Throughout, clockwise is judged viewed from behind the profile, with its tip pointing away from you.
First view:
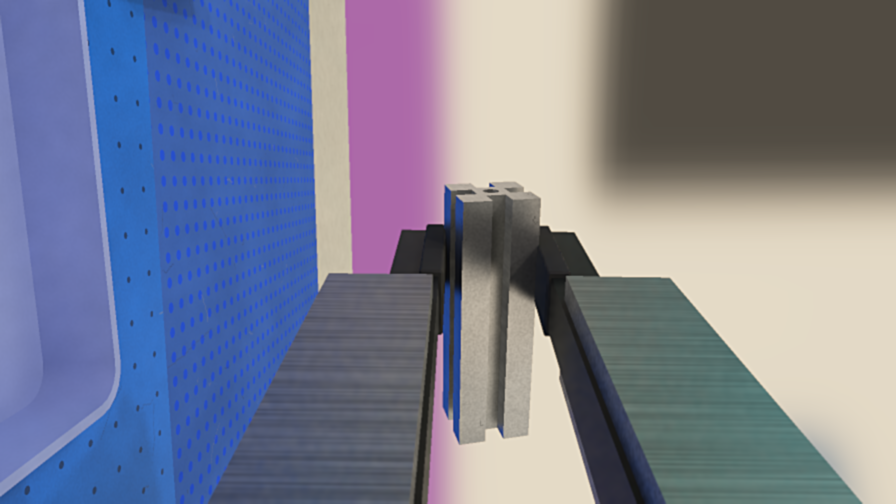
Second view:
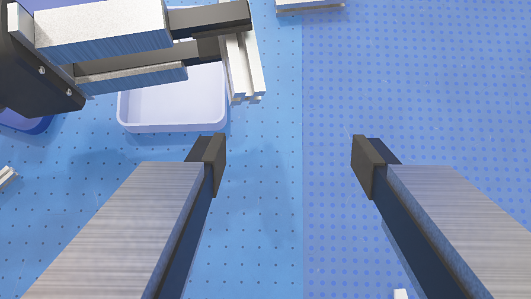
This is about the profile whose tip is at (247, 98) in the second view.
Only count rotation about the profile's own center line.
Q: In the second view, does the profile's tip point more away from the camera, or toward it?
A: toward

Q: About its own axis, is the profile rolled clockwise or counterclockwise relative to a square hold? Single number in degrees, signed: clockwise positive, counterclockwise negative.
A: -14

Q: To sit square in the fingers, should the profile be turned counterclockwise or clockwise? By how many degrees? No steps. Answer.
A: 14 degrees clockwise
